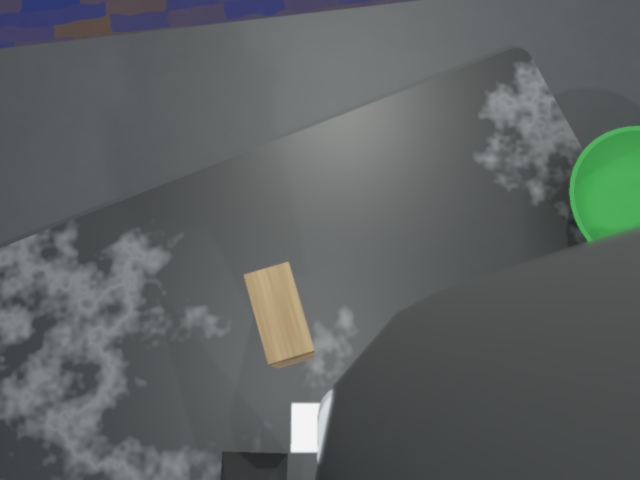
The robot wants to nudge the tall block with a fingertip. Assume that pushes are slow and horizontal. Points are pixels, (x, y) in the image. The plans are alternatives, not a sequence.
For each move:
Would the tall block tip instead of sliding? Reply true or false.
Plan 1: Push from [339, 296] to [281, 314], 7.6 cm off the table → true
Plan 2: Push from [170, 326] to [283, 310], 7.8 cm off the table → true
